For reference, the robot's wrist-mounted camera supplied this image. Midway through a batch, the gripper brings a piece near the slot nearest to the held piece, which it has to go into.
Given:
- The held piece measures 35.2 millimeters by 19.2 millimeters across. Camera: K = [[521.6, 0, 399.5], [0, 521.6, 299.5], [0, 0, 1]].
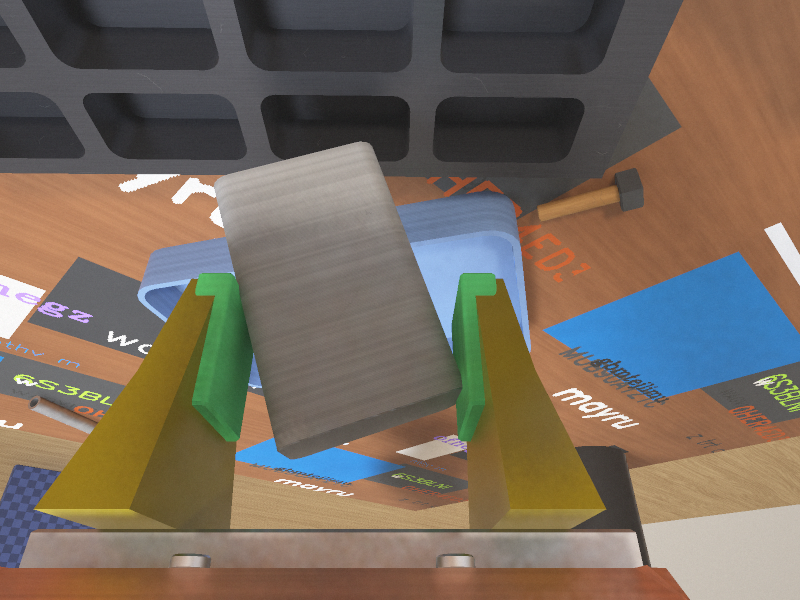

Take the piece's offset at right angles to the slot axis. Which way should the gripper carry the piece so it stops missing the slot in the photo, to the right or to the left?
It should carry it to the right.
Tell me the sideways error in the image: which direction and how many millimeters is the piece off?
Left, 7.5 mm
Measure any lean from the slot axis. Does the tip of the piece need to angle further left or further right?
Further right
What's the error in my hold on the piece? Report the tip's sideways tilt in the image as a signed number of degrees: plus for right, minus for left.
-20°
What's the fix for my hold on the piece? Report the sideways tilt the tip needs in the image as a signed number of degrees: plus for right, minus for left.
20°
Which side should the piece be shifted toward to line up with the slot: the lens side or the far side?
the far side
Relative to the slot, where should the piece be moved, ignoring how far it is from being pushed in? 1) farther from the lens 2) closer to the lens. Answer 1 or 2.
1
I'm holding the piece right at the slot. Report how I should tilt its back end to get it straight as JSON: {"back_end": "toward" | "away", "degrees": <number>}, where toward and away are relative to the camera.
{"back_end": "toward", "degrees": 6}
